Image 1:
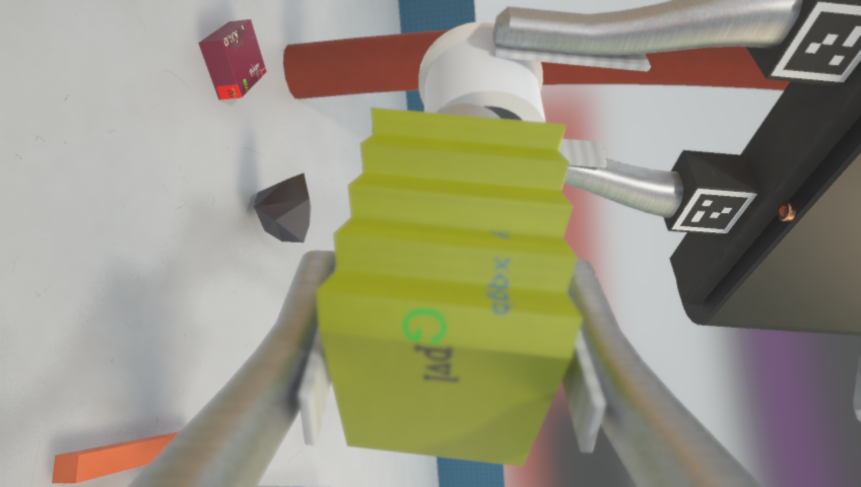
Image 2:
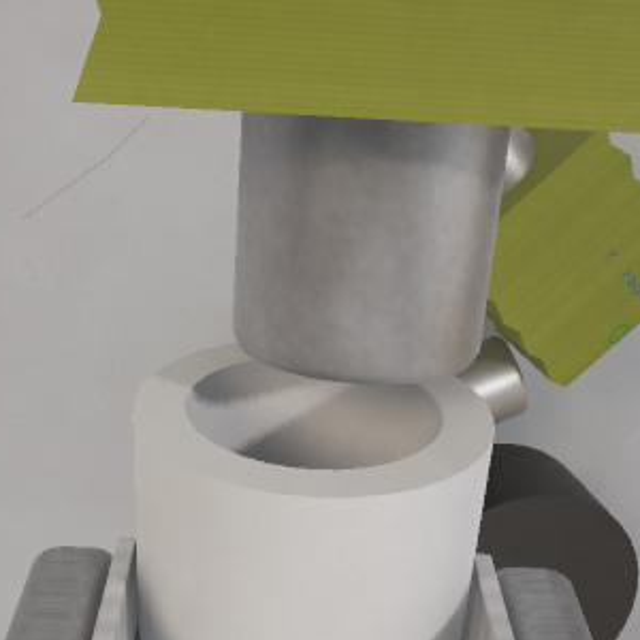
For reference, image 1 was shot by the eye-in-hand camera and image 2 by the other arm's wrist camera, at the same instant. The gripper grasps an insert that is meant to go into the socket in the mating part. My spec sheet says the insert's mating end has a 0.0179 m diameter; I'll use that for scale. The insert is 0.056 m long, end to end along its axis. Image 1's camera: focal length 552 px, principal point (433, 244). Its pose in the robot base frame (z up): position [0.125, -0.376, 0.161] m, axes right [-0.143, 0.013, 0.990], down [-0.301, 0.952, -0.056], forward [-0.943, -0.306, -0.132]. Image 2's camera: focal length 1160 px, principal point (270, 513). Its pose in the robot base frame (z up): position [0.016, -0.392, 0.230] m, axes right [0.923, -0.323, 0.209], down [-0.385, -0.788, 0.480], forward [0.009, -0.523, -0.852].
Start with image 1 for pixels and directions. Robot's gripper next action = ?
Swing the insert's rear end 5.4 degrees right, pivoting on its leading end. Shift the insert 3.8 mm right and 3.6 mm away from the camera. Then push it straight in.
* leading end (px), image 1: (466, 139)
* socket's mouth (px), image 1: (485, 142)
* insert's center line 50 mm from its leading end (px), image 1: (442, 367)
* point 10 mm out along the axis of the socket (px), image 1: (487, 176)
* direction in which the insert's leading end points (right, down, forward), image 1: [0.10, -0.76, 0.65]
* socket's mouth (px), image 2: (314, 407)
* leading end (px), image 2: (354, 346)
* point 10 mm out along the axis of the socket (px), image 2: (323, 270)
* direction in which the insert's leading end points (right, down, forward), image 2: [-0.06, 0.90, 0.43]
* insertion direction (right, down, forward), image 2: [-0.04, 0.86, 0.51]
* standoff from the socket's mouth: 2.9 mm
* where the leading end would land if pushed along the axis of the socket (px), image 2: (351, 383)
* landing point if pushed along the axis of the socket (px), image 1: (465, 130)
